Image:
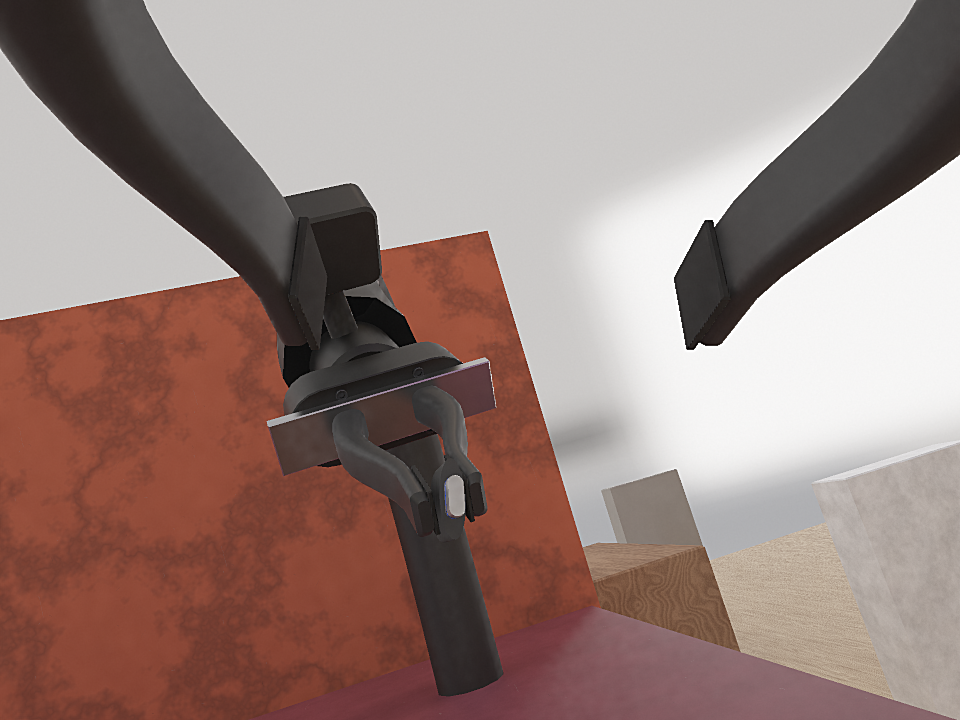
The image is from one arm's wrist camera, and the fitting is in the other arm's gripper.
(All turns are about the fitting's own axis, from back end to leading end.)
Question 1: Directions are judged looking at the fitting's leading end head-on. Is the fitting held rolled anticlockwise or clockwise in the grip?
Clockwise

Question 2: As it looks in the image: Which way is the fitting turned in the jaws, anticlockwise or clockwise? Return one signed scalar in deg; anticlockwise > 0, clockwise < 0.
-16.2
